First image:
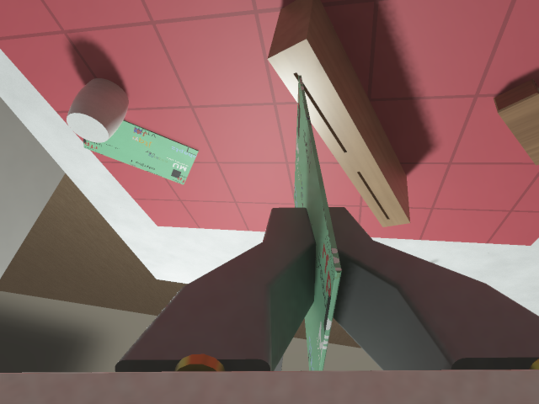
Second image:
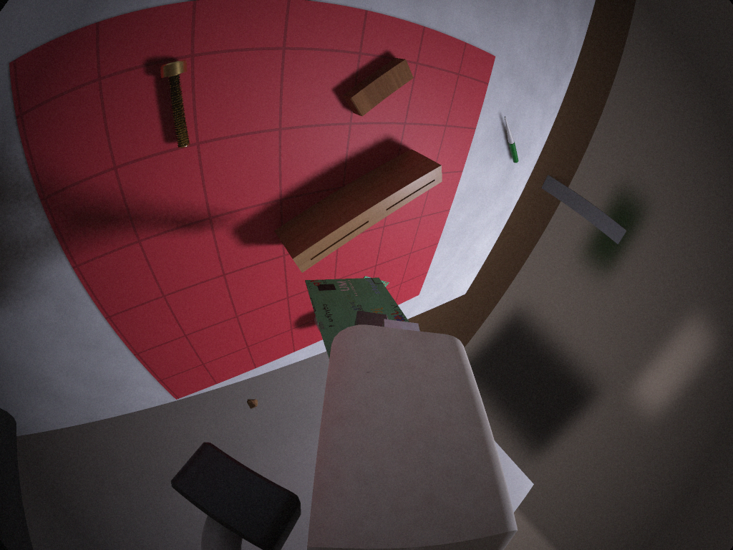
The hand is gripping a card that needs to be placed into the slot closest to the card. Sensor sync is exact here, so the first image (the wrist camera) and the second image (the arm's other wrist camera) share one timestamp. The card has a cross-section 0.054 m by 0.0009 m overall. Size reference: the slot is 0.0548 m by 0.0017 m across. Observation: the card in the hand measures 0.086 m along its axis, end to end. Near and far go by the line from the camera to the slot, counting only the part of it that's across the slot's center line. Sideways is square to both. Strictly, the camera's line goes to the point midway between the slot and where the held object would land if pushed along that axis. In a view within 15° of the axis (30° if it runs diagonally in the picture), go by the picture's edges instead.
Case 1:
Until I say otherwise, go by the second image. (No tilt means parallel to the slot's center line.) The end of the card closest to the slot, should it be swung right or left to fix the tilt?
It should be swung left.

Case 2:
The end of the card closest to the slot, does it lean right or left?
It leans right.

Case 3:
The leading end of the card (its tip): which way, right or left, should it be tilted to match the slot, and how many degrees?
Left, 6.6°

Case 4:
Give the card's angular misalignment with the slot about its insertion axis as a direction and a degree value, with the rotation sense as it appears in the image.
clockwise 31.2 deg

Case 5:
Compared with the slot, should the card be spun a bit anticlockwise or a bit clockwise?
anticlockwise

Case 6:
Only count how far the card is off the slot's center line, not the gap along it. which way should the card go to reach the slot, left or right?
right

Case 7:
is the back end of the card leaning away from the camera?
no
